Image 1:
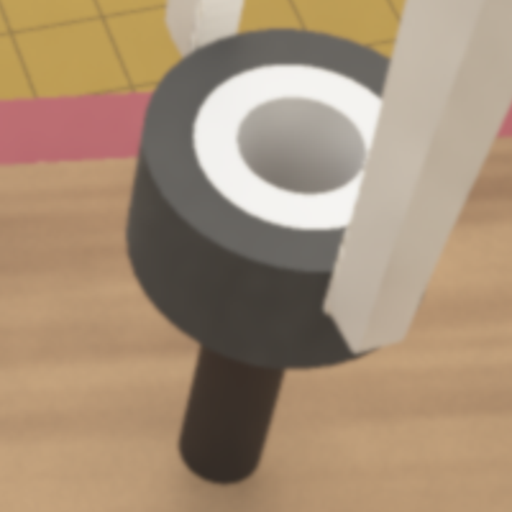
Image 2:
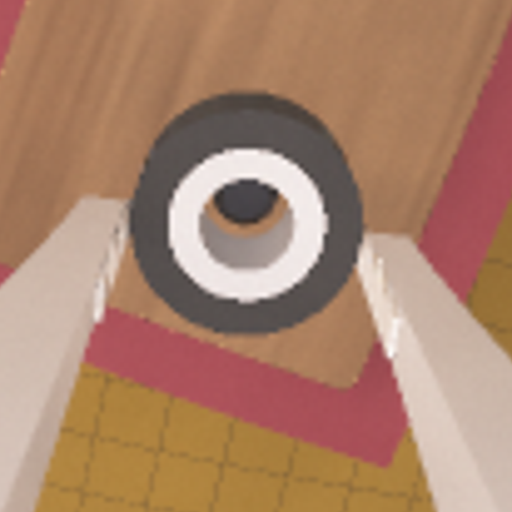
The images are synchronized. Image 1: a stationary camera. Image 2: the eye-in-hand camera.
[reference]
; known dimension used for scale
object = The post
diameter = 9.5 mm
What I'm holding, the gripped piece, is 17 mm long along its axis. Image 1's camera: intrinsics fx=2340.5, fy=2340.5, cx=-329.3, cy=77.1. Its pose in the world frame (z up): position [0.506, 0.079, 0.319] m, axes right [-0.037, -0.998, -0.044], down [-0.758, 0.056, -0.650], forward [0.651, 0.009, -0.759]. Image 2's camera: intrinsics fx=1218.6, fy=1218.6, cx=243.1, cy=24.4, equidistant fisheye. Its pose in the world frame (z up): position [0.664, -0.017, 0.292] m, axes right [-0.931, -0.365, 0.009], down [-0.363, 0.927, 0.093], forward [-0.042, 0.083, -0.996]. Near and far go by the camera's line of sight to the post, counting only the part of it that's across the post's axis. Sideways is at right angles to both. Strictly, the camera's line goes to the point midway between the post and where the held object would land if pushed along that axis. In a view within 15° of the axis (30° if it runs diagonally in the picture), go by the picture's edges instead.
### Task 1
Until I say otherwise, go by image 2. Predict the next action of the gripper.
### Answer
It's lined up and straight, so slide it straight on.
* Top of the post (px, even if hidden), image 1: (267, 260)
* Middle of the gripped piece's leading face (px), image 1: (274, 250)
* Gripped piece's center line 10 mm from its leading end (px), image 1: (289, 190)
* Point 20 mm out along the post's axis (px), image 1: (298, 138)
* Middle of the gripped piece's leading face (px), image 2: (245, 195)
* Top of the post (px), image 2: (245, 196)
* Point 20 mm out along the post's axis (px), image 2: (247, 232)
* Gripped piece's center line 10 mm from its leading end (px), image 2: (246, 212)
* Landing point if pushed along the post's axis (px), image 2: (245, 192)
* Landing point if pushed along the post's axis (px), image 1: (272, 258)
